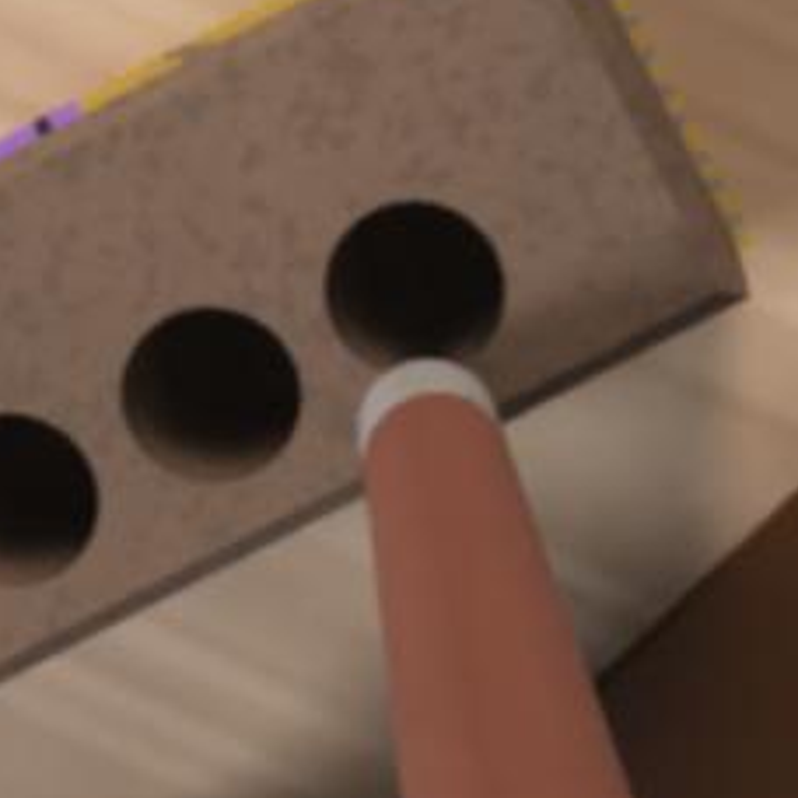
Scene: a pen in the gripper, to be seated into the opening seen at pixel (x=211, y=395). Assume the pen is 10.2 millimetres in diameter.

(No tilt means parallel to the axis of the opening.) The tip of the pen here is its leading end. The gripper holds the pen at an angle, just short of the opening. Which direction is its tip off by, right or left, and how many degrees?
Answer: Left, 6.7 degrees
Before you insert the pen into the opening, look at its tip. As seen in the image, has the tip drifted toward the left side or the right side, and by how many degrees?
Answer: The left side, 6.7 degrees
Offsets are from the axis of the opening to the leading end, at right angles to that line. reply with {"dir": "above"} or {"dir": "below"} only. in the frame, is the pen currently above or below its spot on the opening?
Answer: {"dir": "below"}
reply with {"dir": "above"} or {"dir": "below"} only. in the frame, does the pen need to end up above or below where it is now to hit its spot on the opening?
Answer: {"dir": "above"}
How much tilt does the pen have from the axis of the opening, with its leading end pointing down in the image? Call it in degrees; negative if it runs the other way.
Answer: -0.5
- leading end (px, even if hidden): (427, 424)
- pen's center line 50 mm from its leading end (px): (470, 609)
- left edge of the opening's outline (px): (120, 396)
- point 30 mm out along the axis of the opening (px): (144, 486)
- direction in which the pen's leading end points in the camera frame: [-0.16, -0.16, 0.97]
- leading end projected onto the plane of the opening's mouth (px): (429, 419)
